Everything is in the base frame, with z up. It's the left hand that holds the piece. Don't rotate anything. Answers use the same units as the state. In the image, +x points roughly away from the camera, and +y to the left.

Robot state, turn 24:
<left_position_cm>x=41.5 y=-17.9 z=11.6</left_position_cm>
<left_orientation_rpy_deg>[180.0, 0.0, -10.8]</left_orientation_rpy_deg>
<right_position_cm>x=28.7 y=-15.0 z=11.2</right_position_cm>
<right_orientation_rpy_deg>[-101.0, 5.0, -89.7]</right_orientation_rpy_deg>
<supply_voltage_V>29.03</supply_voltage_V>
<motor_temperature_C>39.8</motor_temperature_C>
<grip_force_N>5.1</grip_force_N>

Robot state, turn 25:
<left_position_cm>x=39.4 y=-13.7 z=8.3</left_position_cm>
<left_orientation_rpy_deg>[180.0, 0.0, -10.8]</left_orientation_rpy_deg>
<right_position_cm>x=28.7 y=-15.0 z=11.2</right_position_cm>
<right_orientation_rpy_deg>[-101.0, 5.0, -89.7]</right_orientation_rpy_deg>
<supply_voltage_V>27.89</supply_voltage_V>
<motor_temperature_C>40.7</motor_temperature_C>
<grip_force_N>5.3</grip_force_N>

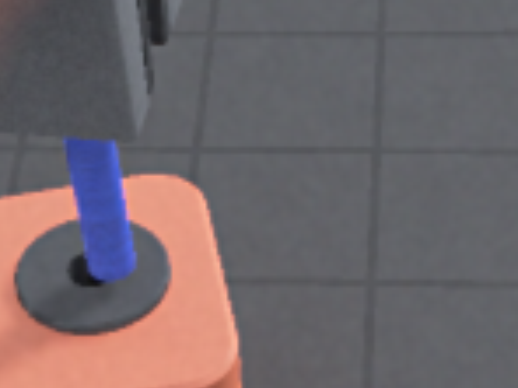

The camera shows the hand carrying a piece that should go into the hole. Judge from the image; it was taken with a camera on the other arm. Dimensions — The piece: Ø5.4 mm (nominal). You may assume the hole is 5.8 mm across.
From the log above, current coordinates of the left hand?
x=39.4 y=-13.7 z=8.3
